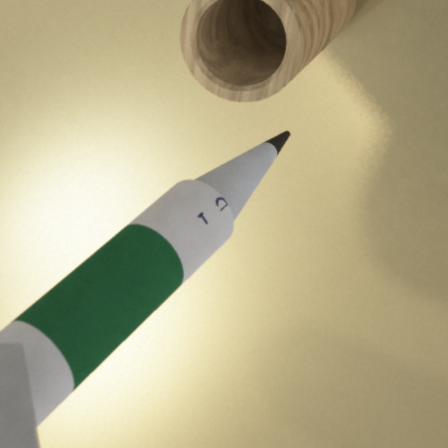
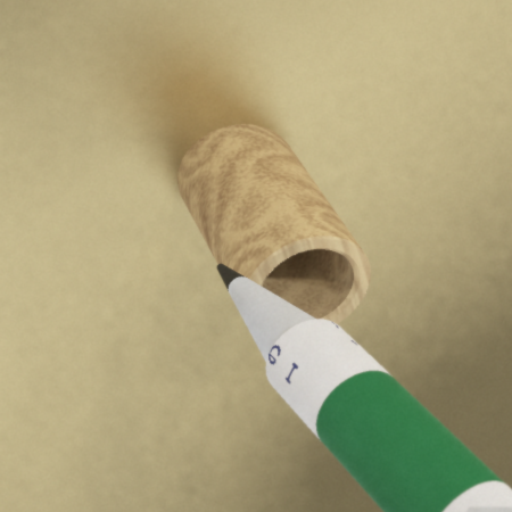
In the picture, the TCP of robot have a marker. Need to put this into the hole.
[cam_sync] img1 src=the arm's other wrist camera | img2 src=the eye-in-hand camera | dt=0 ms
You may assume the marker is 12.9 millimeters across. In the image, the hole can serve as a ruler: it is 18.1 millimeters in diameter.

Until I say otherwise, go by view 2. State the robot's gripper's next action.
Swing the marker's back end 9 degrees left and 7 degrees farther from the camera, pivoting on its leading end. Move the marker 11 mm right and 16 mm farther from the camera. Then slide it straight in.
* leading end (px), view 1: (287, 133)
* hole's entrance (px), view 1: (238, 42)
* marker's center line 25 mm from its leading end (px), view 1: (218, 196)
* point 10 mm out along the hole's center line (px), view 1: (218, 56)
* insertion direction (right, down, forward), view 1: [0.56, -0.41, 0.73]
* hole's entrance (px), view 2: (310, 290)
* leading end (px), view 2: (220, 266)
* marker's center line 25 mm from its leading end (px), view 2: (289, 338)
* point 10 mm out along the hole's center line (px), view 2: (331, 324)
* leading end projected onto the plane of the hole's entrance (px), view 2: (216, 260)
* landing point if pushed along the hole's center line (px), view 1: (290, 130)
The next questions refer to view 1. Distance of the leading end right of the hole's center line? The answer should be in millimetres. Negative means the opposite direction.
13
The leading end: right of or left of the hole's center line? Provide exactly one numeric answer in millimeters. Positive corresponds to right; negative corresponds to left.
13
